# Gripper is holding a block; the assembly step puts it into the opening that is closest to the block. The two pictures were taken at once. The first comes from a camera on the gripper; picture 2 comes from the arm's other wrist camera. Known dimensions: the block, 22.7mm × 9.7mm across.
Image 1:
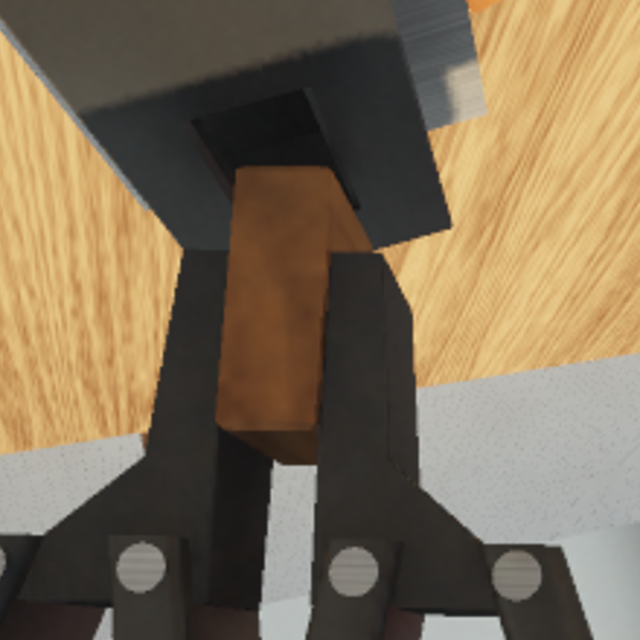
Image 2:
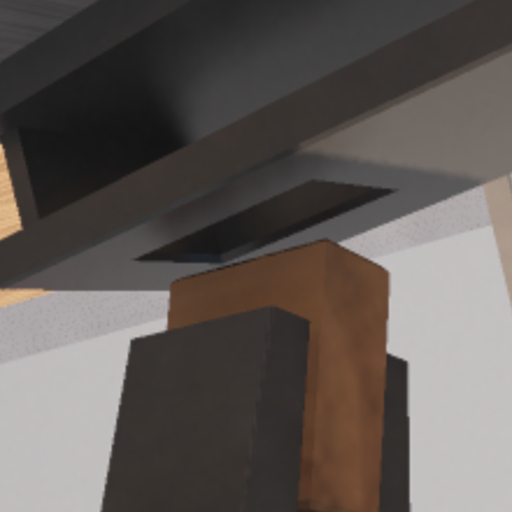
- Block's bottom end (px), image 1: [310, 205]
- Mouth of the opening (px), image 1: [279, 170]
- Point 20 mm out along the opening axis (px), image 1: [320, 332]
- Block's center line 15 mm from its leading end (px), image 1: [301, 337]
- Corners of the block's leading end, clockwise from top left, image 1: [246, 165], [326, 166], [365, 239], [297, 238]
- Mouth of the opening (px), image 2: [263, 225]
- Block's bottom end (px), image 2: [279, 271]
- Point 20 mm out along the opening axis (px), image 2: [308, 412]
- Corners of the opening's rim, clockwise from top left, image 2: [141, 258], [311, 182], [388, 192], [222, 261]
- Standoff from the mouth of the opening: 4 mm
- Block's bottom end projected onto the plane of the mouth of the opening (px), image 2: [269, 230]
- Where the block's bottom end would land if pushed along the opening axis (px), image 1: [301, 170]

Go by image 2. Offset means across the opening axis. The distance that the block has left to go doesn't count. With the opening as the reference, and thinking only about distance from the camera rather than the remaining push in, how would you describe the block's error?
Further from the camera than the target

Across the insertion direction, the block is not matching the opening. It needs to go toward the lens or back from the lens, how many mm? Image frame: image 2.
Toward the lens, 2 mm.

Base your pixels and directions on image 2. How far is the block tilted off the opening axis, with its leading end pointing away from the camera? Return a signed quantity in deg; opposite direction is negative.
10

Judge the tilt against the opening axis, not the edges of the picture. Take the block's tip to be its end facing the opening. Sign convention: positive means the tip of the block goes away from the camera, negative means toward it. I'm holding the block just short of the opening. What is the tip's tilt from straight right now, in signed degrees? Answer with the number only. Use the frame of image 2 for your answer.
10

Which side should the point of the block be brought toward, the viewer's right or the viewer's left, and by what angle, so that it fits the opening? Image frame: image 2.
The viewer's left, 16°

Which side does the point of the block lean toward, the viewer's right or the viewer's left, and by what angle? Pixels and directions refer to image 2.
The viewer's right, 16°

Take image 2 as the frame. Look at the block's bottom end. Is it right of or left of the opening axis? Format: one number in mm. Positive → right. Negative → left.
0
